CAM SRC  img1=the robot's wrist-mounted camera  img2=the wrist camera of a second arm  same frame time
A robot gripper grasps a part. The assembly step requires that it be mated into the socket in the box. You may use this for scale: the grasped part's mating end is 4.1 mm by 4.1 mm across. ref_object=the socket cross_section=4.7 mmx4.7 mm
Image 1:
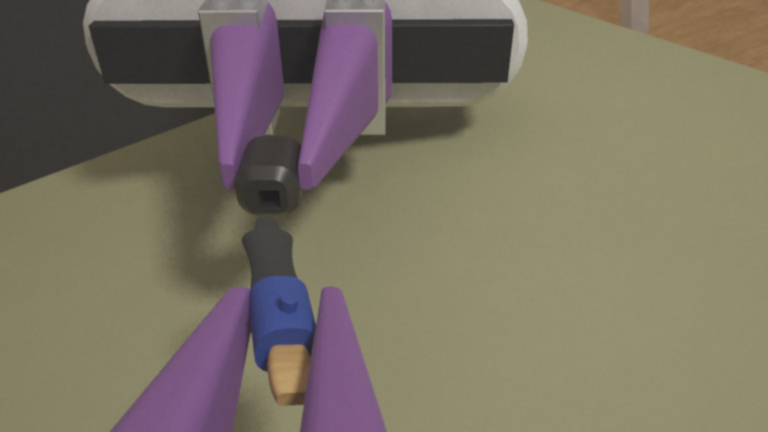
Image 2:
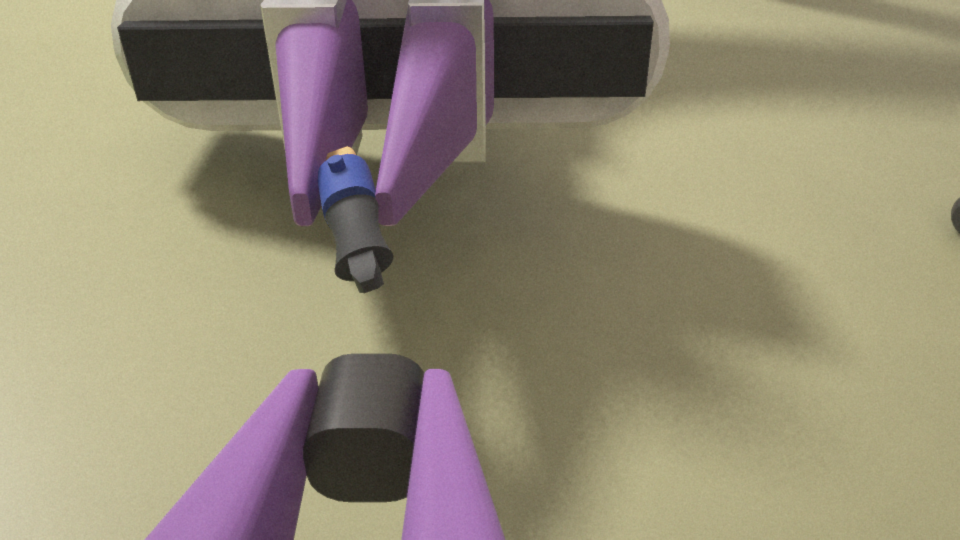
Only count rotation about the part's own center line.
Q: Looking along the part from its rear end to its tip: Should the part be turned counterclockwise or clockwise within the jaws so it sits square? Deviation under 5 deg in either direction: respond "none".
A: Counterclockwise
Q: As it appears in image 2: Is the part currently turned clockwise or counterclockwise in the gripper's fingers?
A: Counterclockwise
